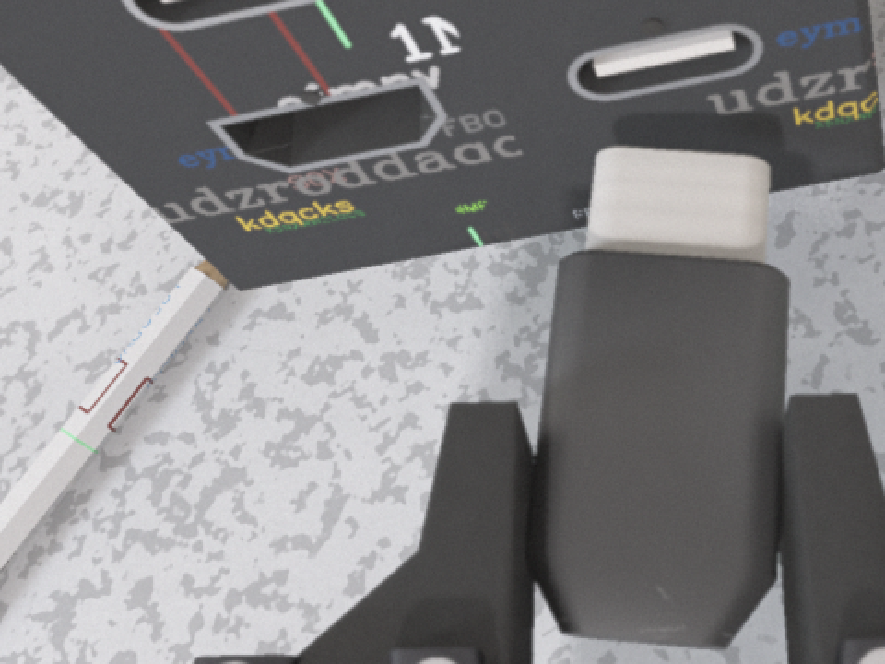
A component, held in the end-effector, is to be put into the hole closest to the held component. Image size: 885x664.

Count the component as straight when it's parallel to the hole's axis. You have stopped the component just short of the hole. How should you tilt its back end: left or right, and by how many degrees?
Right, 10°
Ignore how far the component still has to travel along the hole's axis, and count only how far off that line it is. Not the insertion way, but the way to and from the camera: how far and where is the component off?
6.4 mm too far from the camera
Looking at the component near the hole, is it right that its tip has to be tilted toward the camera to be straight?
No
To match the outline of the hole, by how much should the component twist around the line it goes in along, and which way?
Anticlockwise, 12°.
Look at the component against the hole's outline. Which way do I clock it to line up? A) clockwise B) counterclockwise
B
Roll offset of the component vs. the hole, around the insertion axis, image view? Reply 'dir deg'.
cw 12
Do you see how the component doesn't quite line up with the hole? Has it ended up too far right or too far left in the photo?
It's ended up too far right.
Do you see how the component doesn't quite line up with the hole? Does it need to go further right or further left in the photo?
It needs to go further left.
